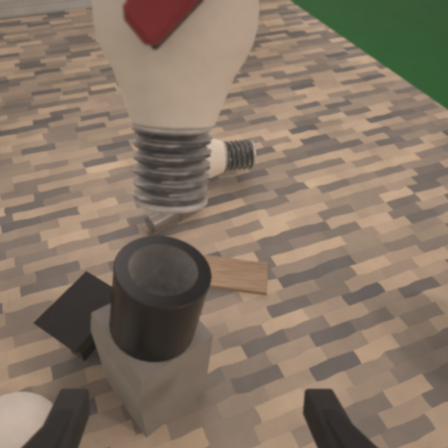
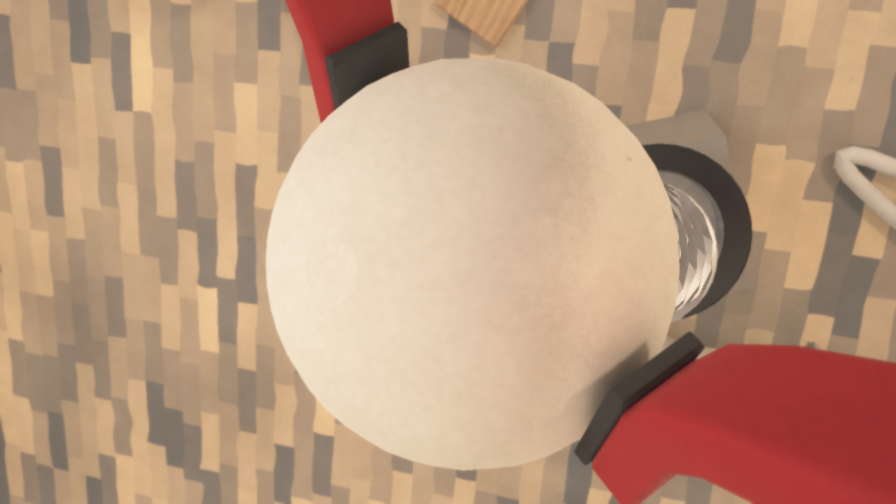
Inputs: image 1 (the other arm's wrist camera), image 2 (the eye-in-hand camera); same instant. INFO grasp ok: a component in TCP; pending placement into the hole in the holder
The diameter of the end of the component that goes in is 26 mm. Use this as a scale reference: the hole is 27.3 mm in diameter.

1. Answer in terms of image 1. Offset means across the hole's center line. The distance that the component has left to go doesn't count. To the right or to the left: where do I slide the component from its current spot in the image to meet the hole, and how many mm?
To the right, 2 mm

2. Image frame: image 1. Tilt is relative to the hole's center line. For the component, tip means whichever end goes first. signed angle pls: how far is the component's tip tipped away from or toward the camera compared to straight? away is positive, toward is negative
-18°

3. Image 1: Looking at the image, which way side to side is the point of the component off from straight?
Right

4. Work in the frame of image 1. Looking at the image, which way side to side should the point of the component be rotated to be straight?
Left
